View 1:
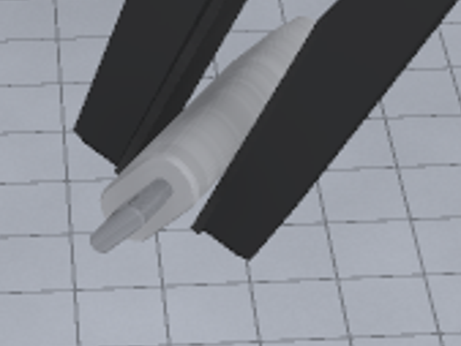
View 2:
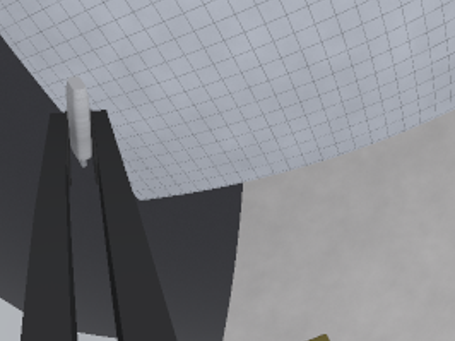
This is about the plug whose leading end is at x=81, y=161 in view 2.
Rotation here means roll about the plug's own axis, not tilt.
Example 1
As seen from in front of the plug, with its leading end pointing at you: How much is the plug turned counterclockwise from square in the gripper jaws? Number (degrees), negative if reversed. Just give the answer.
-17.7
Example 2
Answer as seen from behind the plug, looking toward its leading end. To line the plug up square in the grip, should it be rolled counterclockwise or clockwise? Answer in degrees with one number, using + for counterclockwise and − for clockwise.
-17.7
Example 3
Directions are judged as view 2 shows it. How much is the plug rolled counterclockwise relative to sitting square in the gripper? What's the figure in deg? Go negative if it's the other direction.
17.7
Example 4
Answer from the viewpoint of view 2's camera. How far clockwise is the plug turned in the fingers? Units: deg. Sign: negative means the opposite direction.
-17.7
